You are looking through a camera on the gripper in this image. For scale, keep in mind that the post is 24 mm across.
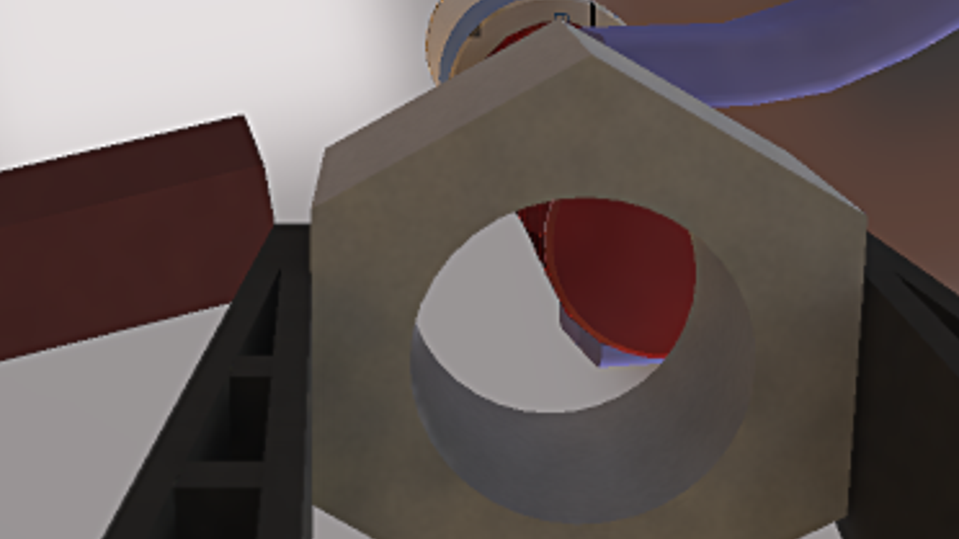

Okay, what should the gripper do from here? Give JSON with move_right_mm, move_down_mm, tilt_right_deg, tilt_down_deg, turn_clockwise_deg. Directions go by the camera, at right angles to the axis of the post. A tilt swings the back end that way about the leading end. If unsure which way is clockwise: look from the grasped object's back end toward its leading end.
{"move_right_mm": 12.5, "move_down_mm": 0.0, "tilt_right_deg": 2, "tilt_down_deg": -1, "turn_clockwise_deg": 0}
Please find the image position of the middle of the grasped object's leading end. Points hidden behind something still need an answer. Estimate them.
(551, 277)
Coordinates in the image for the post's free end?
(670, 242)
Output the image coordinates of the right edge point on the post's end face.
(788, 243)
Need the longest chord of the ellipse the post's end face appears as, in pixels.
237 px
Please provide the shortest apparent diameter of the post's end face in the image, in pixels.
224 px
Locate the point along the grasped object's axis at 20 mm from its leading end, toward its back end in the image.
(581, 362)
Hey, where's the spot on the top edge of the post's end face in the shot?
(675, 127)
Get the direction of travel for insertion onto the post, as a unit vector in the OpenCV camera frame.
[0.02, -0.16, 0.99]
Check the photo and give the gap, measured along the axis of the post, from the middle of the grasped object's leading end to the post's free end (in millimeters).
11.3 mm
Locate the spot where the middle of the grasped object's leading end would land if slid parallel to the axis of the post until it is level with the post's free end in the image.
(534, 242)
